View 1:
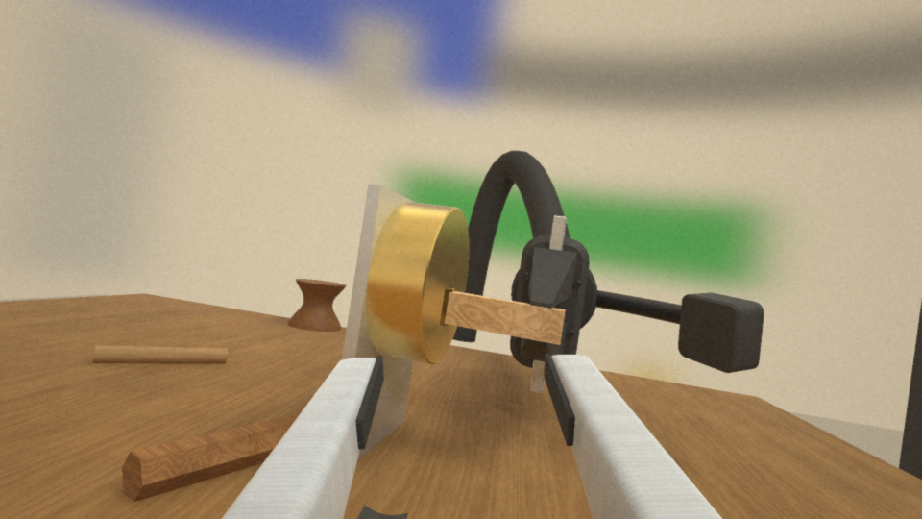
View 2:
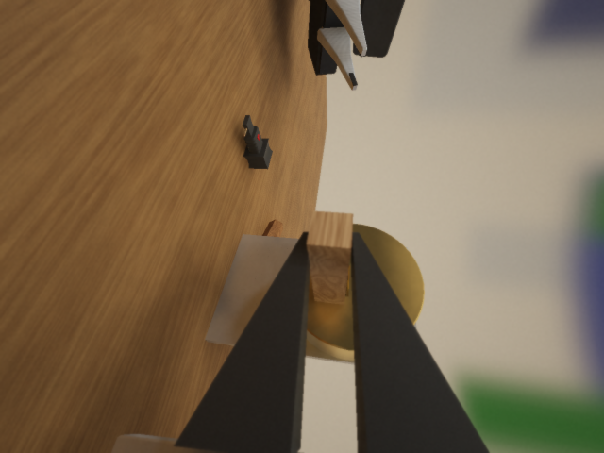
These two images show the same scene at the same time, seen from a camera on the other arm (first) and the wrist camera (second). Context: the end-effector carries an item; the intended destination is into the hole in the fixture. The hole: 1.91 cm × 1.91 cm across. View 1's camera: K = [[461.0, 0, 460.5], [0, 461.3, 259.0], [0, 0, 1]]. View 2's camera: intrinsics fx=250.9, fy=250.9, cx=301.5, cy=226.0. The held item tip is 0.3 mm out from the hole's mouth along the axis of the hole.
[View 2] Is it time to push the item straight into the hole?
No. Shift the item 0.7 cm farther from the camera. Then slide it straight in.
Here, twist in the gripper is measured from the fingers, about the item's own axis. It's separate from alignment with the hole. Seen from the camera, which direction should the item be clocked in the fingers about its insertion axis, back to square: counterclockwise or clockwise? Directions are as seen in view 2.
counterclockwise
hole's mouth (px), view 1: (447, 307)
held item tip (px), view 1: (450, 307)
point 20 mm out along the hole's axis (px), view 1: (483, 313)
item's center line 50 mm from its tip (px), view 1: (541, 323)
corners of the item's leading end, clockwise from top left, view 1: (449, 292), (456, 291), (452, 321), (444, 323)
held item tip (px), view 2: (330, 288)
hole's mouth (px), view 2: (332, 278)
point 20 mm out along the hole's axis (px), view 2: (332, 262)
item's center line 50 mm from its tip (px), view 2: (330, 243)
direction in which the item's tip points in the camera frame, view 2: [0.09, 0.60, 0.80]
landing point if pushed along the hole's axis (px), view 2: (330, 289)
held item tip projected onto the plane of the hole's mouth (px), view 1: (450, 307)
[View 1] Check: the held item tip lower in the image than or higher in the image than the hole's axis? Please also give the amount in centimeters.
0.0 cm
